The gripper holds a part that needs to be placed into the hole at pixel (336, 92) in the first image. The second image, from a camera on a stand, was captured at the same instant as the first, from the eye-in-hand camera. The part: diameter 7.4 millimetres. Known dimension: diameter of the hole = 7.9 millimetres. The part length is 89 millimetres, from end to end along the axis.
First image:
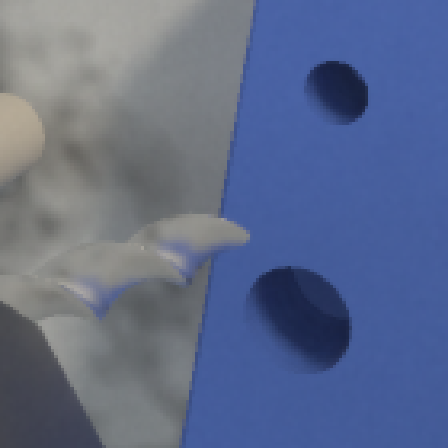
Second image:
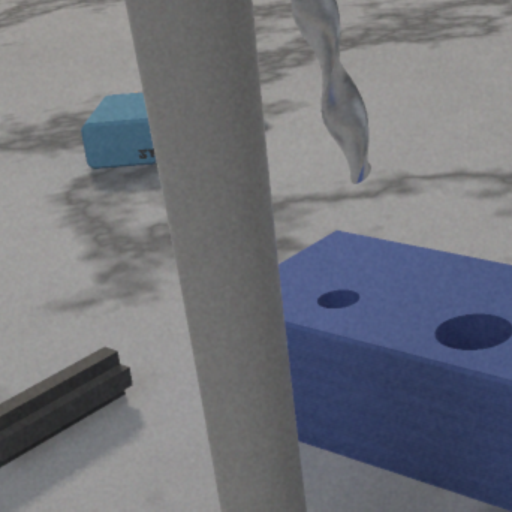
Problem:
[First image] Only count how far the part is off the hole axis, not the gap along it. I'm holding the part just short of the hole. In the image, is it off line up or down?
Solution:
down
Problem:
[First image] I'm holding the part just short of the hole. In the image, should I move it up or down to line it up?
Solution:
up
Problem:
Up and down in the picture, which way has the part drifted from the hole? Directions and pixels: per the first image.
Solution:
Down
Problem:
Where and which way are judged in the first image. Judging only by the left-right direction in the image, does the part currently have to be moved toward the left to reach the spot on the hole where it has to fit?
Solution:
No
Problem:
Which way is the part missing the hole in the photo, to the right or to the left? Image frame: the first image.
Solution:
It's missing it to the left.
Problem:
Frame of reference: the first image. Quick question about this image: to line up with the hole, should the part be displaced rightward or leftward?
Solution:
It should be displaced rightward.
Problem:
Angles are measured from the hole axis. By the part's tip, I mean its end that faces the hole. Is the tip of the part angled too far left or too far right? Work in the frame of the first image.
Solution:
Too far right
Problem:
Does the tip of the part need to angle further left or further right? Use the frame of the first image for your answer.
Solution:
Further left
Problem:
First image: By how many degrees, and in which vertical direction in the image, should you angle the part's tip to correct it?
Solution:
5° up
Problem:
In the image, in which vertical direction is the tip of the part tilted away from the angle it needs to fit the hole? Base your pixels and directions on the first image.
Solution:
Down
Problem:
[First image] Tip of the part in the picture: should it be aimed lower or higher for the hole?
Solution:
higher
